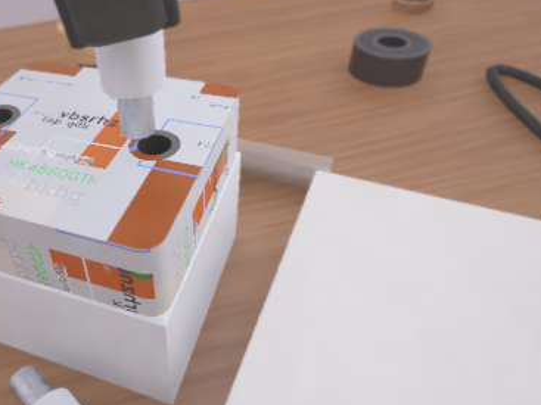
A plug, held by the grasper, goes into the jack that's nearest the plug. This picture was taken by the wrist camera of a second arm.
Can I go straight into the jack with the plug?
No. Move the plug 3.6 mm right and 0.7 mm towards the camera. Then slide it straight in.
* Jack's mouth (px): (154, 144)
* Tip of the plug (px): (138, 133)
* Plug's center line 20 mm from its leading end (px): (130, 57)
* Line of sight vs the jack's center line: 55 degrees
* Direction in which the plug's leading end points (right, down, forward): [0.07, 0.75, 0.66]
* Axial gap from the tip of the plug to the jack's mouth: 3.3 mm
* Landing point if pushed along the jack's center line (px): (139, 144)
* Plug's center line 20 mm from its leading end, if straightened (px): (130, 57)
